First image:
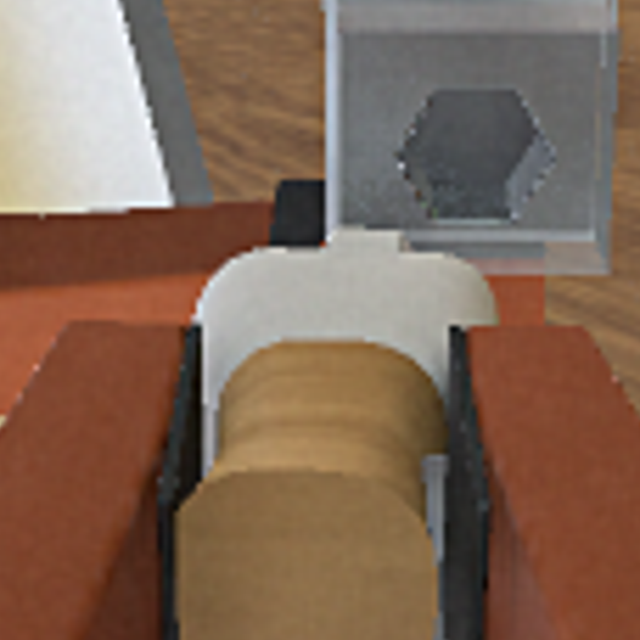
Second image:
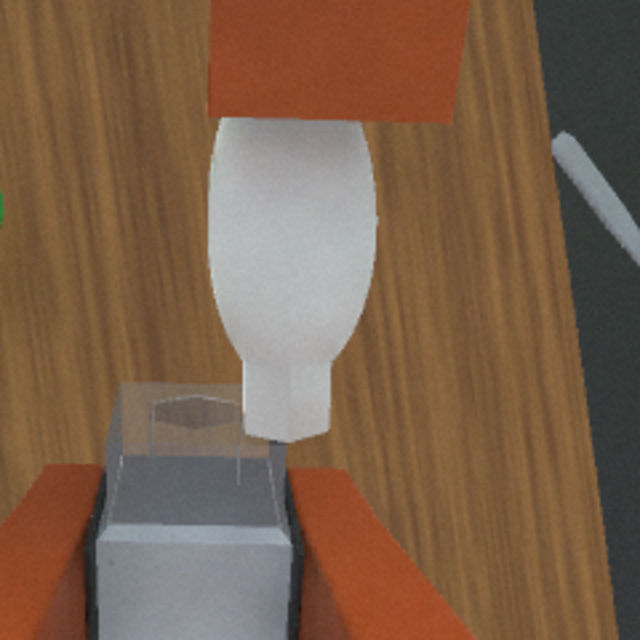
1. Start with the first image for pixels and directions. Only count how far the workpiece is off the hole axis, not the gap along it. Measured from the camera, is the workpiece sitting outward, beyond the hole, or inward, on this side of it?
Outward
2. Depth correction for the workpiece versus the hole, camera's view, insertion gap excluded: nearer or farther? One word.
nearer
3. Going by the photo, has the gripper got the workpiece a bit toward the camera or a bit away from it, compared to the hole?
A bit away from the camera, 11.1 mm.
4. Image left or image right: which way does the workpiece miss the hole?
Image left
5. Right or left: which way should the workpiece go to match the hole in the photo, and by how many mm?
Right, 11.2 mm
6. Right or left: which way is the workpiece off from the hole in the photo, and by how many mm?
Left, 11.2 mm
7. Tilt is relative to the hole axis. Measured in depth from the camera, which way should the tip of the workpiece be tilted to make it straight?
Toward the camera
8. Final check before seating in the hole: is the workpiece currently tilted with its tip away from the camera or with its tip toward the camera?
It is tilted with its tip 4° away from the camera.
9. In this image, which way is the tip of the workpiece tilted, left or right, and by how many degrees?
Right, 3 degrees
